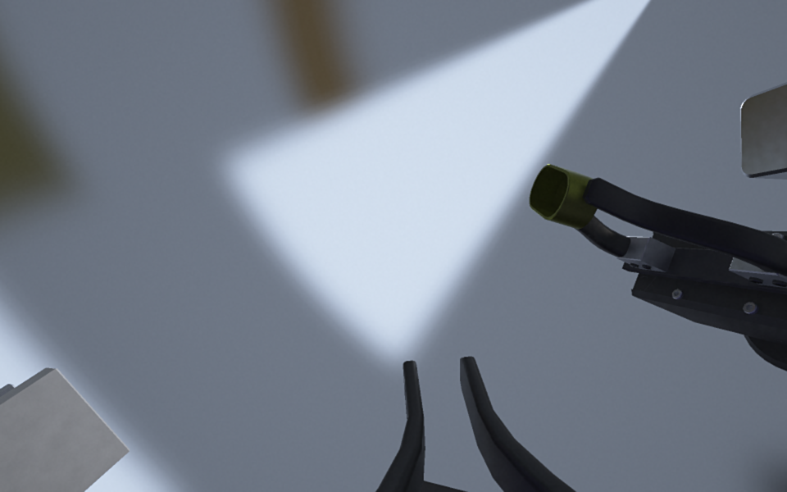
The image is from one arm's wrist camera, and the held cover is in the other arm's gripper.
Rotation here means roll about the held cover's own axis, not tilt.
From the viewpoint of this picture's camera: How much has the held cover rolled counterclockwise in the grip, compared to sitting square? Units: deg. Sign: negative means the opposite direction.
-19
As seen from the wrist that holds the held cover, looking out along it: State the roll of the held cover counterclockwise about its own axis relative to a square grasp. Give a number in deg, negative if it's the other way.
19
